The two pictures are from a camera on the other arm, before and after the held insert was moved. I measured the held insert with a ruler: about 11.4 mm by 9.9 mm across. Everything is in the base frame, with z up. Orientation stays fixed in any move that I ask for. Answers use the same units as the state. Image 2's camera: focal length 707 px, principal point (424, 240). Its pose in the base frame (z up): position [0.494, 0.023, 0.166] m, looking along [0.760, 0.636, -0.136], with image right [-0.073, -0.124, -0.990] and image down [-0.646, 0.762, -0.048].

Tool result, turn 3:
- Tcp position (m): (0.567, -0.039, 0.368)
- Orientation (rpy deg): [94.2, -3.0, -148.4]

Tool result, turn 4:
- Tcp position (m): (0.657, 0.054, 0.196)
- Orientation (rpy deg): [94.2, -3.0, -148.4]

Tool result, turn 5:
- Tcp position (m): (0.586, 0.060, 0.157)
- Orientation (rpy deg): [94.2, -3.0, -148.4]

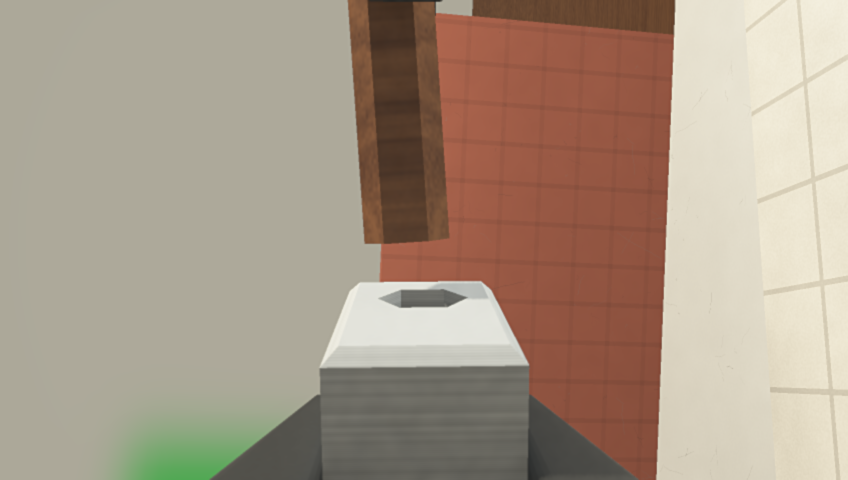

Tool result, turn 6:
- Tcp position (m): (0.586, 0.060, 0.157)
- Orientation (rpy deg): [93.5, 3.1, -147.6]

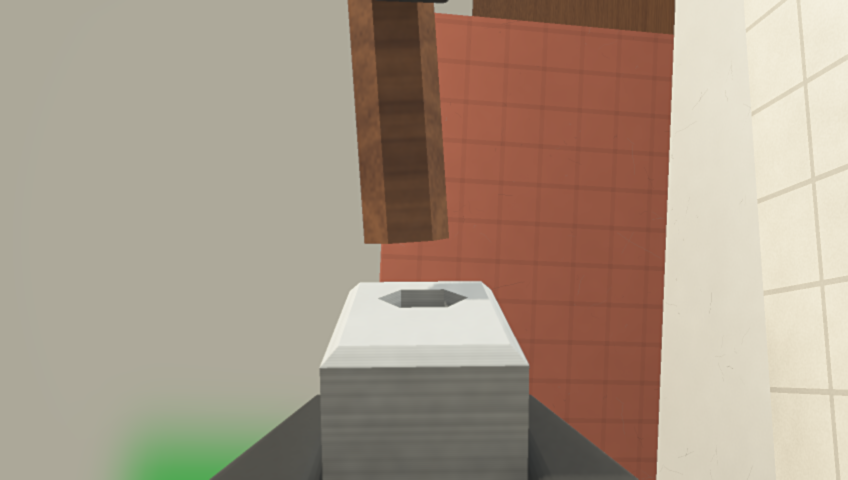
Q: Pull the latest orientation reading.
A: [93.5, 3.1, -147.6]
